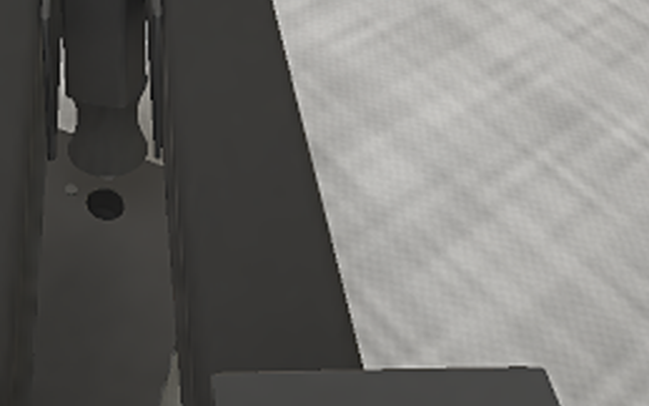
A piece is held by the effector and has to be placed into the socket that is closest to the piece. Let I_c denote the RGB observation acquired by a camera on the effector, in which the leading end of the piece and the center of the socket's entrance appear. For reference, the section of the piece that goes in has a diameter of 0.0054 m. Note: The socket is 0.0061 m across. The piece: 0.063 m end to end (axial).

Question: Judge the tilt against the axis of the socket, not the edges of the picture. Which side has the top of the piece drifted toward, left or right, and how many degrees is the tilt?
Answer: Left, 10°
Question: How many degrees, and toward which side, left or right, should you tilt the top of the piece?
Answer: 10 degrees, right
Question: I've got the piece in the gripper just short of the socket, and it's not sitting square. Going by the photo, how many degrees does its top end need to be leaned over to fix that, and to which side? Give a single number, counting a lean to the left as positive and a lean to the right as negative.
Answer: -10°
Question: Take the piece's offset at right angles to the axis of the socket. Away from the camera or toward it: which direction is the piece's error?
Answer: Toward the camera.
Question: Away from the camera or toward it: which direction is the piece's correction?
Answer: Away from the camera.
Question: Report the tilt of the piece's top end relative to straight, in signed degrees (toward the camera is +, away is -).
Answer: -5°
